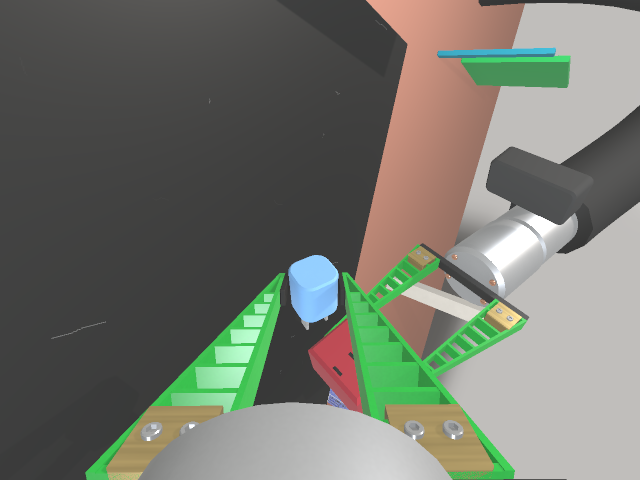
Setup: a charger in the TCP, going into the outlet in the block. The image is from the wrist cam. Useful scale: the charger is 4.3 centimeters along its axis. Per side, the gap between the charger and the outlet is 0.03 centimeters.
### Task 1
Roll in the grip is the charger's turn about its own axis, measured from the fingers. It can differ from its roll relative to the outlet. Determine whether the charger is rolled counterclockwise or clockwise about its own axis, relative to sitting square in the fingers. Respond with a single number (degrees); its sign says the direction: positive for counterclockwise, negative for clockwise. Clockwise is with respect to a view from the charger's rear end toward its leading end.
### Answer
30
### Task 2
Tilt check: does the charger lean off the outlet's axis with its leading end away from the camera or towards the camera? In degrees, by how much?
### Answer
towards, 5°
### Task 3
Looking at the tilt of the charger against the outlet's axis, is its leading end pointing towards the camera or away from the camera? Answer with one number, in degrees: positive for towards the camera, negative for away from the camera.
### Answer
5
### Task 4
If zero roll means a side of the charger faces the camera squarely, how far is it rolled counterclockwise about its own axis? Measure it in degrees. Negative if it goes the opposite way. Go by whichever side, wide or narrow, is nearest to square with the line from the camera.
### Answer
28
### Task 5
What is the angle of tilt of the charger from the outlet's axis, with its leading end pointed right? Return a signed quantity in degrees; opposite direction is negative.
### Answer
-6
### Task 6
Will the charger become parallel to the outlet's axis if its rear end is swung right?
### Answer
no
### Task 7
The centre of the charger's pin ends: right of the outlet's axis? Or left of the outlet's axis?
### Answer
left
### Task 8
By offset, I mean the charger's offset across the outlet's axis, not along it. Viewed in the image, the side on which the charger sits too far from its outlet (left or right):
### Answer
Left
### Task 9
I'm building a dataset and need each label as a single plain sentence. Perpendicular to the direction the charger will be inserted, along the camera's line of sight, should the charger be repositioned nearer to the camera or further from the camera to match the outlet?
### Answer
It should be repositioned nearer to the camera.
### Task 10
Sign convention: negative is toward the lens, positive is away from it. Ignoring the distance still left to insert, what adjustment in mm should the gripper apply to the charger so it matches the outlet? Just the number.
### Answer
-19.0
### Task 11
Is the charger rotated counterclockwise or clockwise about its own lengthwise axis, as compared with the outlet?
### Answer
clockwise
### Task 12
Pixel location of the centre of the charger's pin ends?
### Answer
[314, 321]
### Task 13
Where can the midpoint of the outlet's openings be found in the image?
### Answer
[345, 363]
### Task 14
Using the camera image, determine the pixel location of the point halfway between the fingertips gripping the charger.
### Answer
[313, 279]
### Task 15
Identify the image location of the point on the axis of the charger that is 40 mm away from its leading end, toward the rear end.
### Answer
[313, 275]
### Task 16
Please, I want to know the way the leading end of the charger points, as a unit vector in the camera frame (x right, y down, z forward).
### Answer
[0.01, 0.76, 0.66]
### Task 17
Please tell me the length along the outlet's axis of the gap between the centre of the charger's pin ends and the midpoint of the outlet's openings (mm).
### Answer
22.3 mm
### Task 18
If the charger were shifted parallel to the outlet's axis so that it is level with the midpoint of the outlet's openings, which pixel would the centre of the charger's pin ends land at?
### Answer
[319, 339]
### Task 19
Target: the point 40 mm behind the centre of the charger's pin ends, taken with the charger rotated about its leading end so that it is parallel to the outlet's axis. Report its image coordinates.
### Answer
[305, 281]
